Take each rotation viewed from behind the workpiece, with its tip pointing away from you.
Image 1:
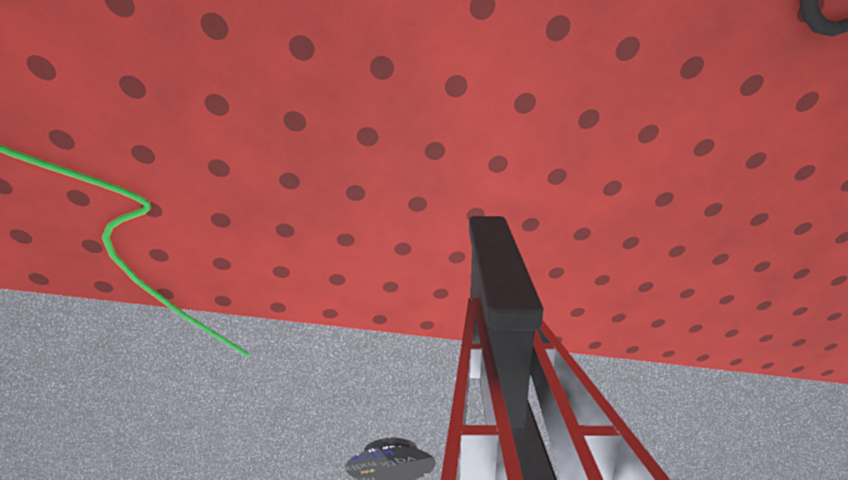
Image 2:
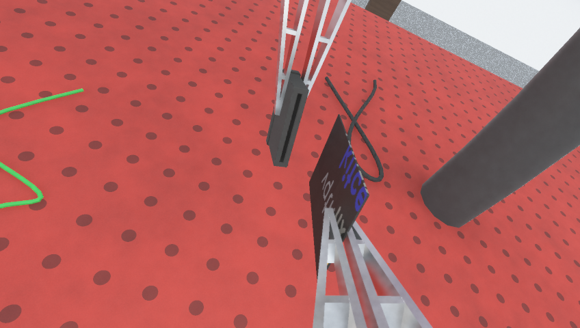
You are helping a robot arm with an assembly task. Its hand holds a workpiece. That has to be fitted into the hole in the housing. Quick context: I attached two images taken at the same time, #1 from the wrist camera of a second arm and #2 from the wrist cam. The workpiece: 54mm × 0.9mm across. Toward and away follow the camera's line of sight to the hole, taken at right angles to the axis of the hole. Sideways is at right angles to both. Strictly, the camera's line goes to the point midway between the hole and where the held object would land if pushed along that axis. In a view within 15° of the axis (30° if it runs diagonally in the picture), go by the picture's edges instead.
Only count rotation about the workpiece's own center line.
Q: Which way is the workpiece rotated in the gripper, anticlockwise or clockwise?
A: Clockwise

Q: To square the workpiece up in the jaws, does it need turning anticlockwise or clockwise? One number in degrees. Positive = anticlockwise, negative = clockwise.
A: 18
